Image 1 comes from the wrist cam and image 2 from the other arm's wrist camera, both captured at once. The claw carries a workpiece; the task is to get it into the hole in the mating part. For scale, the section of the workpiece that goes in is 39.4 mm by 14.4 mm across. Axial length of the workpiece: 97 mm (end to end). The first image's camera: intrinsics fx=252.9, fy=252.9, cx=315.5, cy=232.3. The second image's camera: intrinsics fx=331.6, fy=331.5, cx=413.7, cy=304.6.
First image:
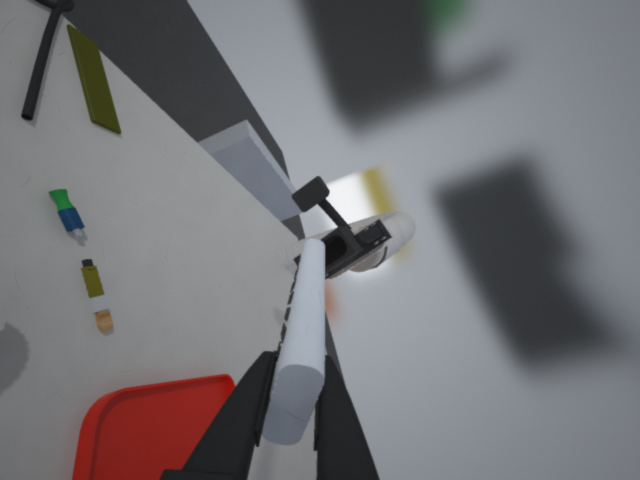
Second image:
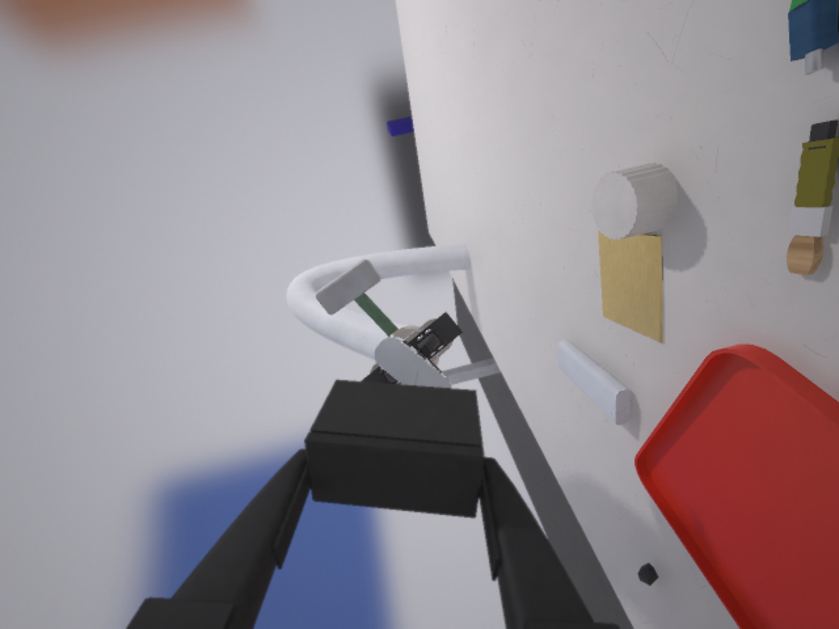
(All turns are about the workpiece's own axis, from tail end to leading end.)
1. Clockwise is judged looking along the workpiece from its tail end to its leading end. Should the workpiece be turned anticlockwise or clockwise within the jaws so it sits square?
anticlockwise
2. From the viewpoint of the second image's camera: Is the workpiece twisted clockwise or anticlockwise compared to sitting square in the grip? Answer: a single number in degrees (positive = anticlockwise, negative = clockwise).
12
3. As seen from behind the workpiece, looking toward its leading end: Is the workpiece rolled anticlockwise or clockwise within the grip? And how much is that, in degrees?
clockwise, 12°
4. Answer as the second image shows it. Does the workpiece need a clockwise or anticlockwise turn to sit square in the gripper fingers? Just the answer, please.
clockwise
